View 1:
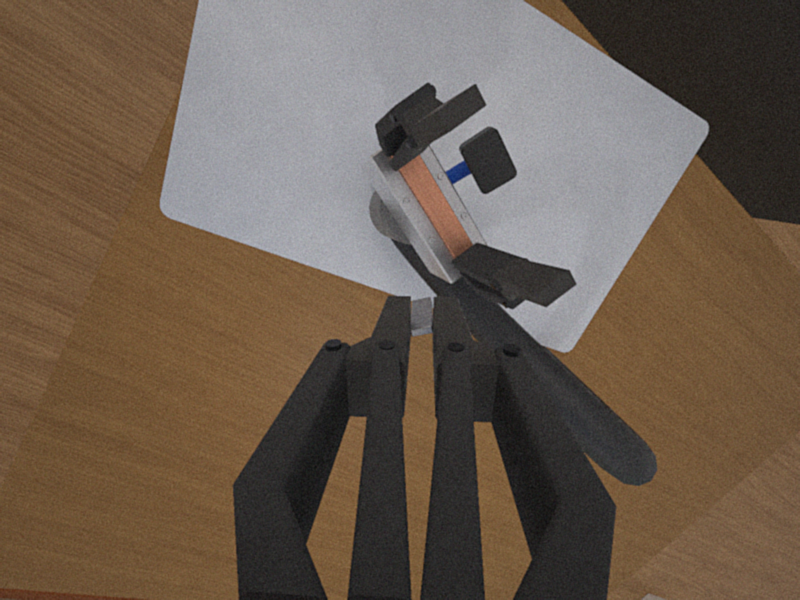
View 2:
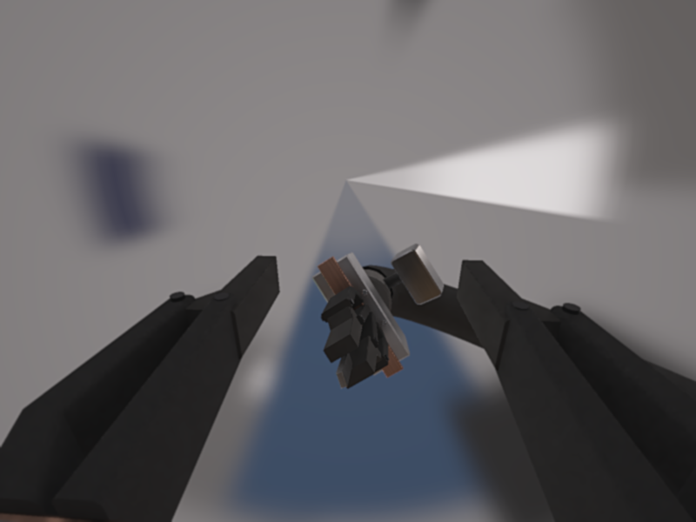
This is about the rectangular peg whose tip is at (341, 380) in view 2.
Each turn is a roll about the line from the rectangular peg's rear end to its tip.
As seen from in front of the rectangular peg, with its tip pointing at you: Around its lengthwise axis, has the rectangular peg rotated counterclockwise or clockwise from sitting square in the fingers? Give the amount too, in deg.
Clockwise, 14°

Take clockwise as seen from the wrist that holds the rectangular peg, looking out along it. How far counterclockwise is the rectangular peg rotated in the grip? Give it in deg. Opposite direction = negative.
14

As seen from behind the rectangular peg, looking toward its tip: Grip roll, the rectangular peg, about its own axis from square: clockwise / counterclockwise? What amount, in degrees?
Counterclockwise, 14°

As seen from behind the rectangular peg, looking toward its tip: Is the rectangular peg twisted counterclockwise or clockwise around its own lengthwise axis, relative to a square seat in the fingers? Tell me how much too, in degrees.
Counterclockwise, 14°

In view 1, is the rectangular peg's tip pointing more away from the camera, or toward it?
Away
